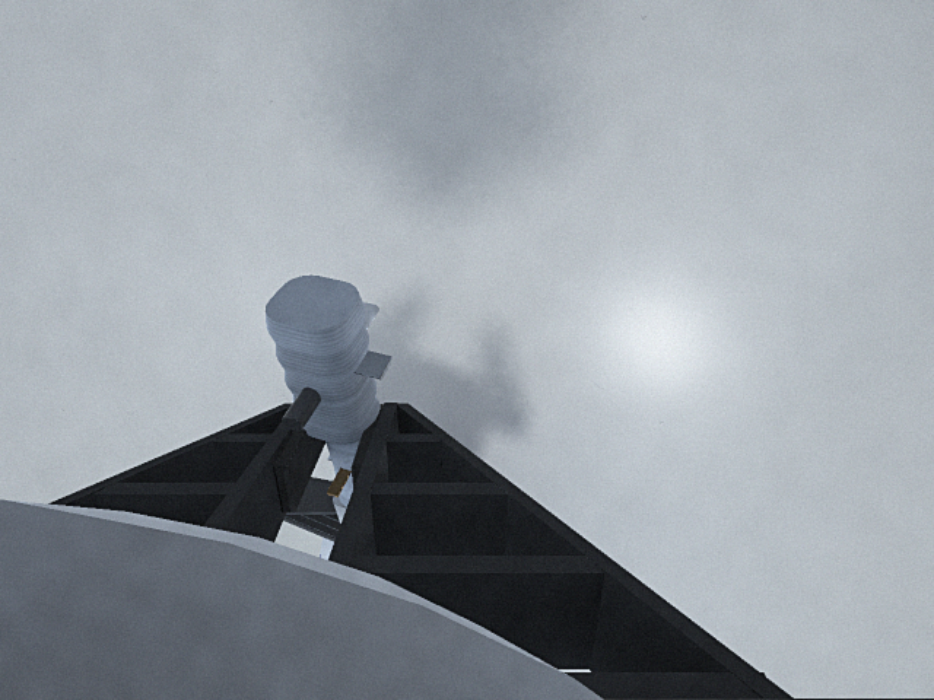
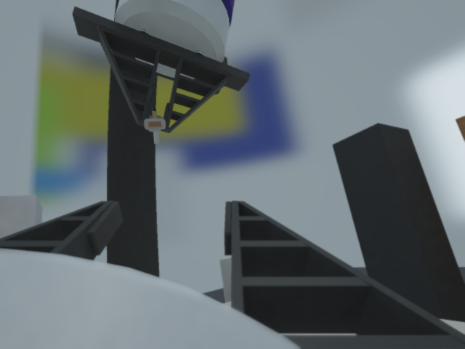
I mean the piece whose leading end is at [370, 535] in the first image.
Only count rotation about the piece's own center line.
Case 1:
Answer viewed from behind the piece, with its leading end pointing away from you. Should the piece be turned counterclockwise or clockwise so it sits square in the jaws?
counterclockwise
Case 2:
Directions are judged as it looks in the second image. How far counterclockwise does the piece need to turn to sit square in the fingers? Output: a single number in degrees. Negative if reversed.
-17
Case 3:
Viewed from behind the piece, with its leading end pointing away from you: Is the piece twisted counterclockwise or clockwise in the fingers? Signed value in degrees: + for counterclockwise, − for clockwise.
-17
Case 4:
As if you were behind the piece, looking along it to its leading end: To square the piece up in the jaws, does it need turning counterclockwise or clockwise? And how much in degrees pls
17 degrees counterclockwise
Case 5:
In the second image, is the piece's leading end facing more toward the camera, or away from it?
toward
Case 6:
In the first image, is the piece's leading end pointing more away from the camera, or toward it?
away
